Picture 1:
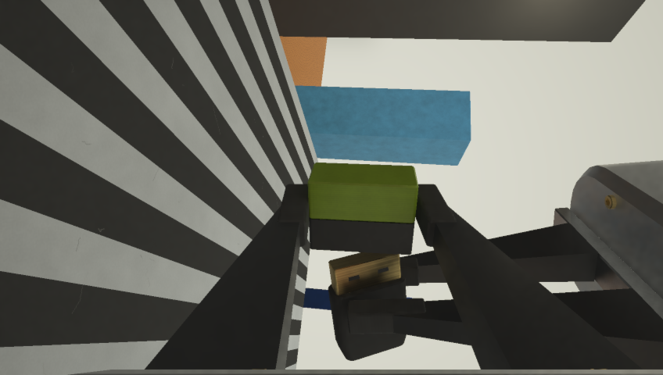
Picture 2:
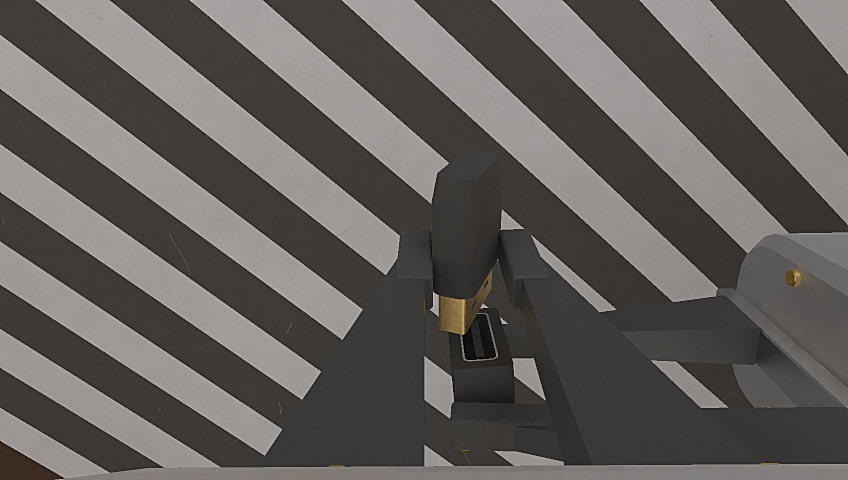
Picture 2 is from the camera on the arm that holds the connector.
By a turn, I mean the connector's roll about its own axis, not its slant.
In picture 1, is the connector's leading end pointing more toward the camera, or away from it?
Toward

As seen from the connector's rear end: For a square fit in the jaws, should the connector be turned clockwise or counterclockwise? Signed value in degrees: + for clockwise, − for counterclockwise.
-22

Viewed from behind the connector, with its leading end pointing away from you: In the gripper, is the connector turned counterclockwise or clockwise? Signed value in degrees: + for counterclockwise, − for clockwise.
-22

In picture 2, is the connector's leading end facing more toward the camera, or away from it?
Away
